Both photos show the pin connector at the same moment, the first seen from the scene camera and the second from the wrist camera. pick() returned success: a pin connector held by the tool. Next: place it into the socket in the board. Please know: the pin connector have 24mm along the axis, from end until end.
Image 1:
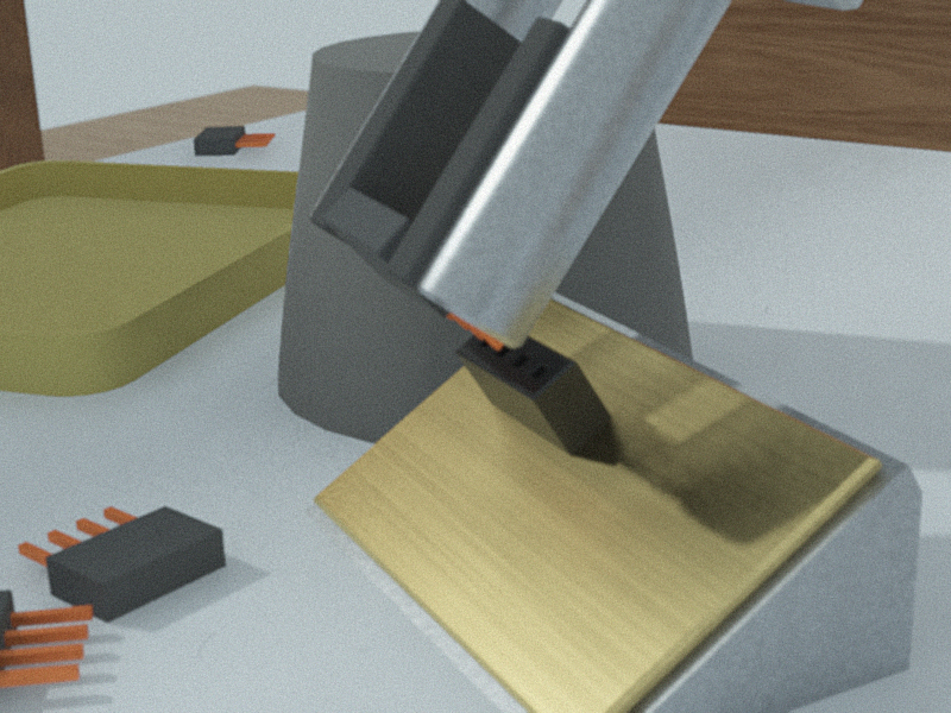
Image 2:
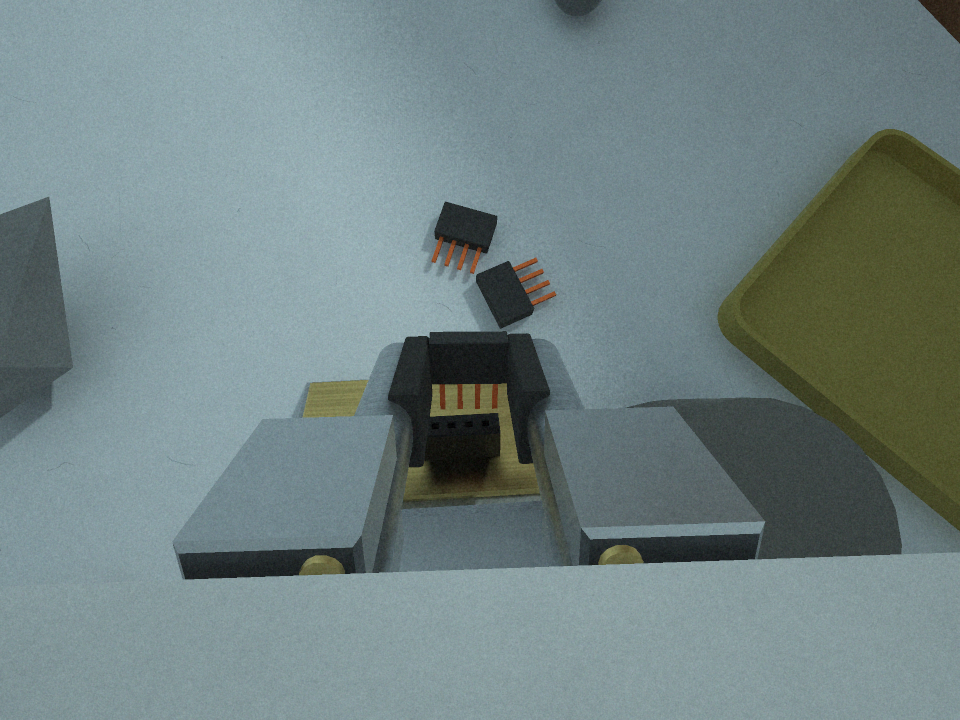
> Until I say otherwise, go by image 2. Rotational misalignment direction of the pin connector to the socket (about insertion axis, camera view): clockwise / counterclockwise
clockwise
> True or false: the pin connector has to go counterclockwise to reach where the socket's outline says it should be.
True.
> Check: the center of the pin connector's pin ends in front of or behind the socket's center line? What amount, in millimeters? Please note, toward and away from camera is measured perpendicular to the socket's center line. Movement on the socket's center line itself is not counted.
behind, 2 mm
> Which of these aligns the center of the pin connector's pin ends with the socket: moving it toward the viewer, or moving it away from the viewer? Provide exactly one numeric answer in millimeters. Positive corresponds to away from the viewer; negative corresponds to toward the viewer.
-2
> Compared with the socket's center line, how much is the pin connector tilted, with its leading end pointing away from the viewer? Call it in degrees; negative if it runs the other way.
-9.5
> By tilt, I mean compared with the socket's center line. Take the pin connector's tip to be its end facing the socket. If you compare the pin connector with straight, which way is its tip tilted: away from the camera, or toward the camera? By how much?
Toward the camera, 9.5 degrees
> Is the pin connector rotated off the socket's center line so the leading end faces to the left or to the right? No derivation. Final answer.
left
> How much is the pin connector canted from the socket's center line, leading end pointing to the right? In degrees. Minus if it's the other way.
-1.6
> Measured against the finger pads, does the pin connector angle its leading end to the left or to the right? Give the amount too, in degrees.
left, 1.3°
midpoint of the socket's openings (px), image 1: (512, 355)
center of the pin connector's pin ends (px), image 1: (475, 329)
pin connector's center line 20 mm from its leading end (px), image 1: (384, 239)
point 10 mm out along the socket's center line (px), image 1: (477, 304)
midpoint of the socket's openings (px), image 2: (460, 424)
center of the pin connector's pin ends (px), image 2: (468, 407)
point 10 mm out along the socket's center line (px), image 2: (459, 401)
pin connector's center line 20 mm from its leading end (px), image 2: (468, 350)
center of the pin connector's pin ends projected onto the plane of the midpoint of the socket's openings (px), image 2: (469, 419)
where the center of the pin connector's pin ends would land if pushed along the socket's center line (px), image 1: (494, 357)
